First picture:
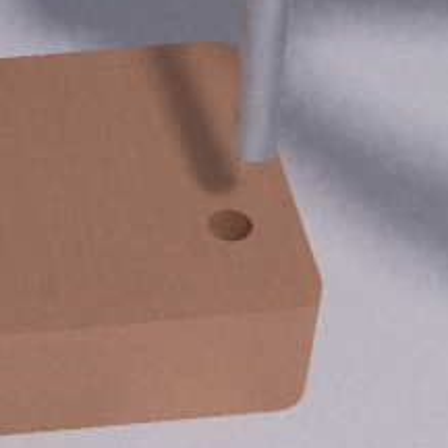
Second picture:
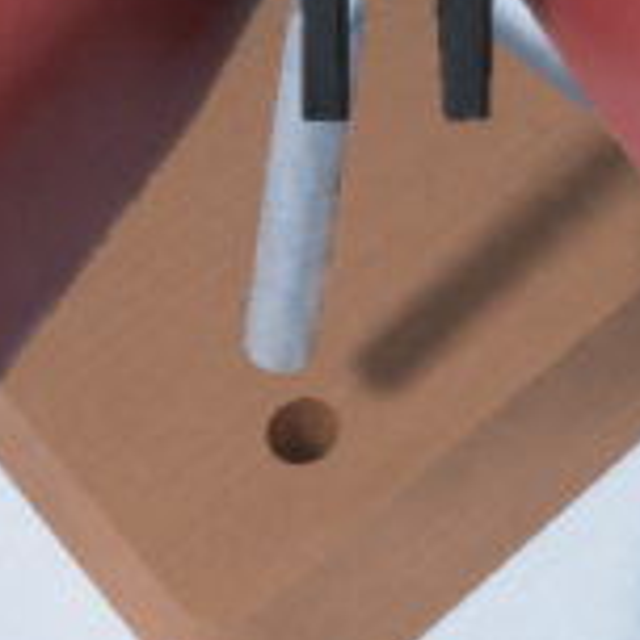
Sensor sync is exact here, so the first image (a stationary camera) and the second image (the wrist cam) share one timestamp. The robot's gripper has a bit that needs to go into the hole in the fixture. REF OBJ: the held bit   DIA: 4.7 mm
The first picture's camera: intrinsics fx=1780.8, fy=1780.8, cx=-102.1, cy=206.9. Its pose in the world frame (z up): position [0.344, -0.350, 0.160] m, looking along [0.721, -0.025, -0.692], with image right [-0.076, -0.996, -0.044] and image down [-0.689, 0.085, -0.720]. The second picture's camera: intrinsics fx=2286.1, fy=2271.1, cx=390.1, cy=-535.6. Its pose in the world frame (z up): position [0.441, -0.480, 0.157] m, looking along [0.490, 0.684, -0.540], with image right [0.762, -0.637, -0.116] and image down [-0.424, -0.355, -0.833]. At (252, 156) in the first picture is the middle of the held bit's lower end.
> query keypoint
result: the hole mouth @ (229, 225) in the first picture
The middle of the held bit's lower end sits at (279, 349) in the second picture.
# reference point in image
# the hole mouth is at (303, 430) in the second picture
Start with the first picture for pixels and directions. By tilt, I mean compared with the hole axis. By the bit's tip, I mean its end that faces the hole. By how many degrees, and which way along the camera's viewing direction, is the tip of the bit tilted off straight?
16° toward the camera
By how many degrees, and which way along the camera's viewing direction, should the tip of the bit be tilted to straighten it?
16° away from the camera
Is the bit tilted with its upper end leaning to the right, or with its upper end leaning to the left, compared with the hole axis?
Left
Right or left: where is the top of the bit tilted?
left
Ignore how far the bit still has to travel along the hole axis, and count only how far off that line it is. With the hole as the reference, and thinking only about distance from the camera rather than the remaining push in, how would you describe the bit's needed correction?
Further from the camera
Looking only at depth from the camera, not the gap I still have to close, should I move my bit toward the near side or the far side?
Toward the far side.
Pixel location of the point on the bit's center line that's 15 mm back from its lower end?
(264, 27)
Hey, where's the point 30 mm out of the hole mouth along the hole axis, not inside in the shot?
(254, 14)
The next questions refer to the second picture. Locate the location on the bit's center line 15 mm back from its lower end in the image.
(304, 174)
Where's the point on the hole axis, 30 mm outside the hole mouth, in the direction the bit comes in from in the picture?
(236, 138)
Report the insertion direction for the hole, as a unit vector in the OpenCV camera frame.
[0.12, 0.83, 0.54]
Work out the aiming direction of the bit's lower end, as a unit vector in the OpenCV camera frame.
[-0.13, 0.90, 0.42]
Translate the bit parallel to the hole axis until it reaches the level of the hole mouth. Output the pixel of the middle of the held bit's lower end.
(303, 453)
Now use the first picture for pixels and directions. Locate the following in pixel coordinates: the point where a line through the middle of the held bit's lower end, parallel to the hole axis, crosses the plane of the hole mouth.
(243, 230)
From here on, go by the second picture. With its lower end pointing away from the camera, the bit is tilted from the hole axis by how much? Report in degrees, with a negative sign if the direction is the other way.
-4
